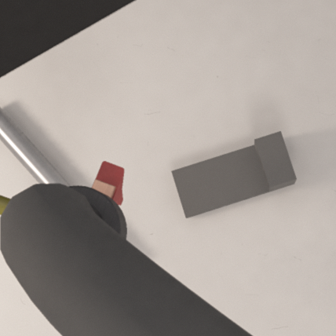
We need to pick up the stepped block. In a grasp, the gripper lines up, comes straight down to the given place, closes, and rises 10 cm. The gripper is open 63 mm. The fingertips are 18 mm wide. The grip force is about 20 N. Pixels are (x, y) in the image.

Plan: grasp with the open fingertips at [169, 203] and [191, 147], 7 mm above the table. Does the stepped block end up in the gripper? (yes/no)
no
